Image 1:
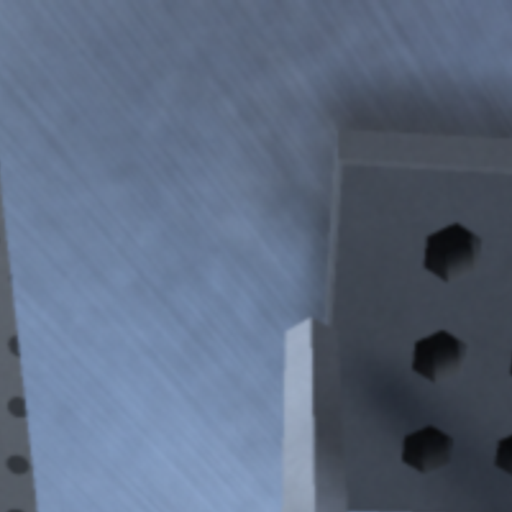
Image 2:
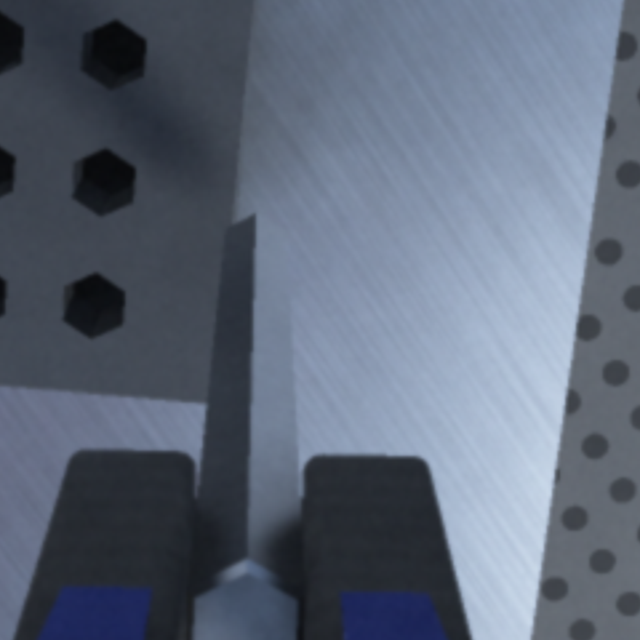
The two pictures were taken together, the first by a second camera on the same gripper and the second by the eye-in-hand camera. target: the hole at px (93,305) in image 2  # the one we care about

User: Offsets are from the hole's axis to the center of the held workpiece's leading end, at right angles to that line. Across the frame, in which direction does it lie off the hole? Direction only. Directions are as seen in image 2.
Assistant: right

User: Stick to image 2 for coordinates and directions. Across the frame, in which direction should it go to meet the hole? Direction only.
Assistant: left

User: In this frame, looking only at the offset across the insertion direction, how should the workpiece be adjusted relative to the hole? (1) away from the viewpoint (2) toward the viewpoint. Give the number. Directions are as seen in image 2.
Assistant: 1

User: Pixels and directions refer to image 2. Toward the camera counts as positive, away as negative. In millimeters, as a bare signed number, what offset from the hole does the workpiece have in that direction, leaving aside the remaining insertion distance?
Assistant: 16

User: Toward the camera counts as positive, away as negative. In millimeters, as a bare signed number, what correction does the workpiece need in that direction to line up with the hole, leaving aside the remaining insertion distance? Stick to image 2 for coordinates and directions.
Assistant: -16

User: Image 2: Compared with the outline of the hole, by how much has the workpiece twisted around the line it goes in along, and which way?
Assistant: Anticlockwise, 4°.
